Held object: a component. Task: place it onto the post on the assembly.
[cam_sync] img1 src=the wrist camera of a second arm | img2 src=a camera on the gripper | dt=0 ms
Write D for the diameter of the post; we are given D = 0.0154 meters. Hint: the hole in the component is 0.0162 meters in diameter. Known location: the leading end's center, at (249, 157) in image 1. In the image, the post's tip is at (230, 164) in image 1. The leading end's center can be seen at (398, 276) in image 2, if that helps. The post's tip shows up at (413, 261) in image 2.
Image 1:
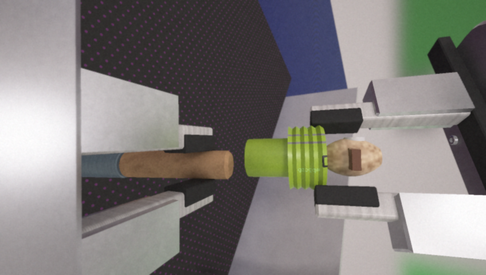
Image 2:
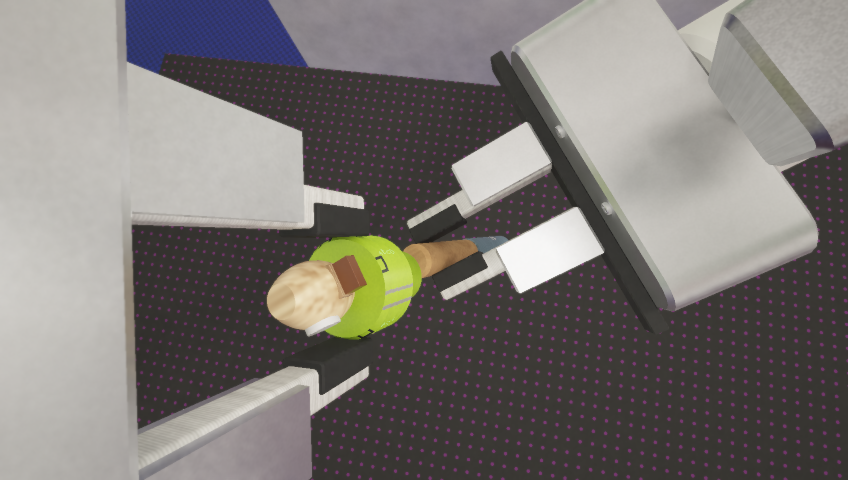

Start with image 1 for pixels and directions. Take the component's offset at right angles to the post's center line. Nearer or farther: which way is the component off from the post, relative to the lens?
Farther

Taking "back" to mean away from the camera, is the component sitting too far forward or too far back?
too far back

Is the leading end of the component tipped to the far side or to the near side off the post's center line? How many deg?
5 degrees to the far side

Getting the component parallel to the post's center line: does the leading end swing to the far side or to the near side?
Near side
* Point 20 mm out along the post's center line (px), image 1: (268, 165)
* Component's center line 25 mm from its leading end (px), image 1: (295, 157)
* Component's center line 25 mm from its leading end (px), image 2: (366, 283)
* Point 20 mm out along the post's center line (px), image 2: (388, 266)
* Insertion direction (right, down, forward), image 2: [0.45, -0.04, 0.89]
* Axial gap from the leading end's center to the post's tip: 9.3 mm
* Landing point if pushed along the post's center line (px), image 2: (410, 273)
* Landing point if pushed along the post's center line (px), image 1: (232, 157)

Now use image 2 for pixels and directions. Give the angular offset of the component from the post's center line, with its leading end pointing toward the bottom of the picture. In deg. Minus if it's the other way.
1

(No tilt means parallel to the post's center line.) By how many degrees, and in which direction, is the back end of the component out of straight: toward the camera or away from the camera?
5°, toward the camera

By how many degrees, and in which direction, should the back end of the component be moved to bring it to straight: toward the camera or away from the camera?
5°, away from the camera

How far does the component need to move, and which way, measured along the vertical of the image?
4.5 mm toward the top
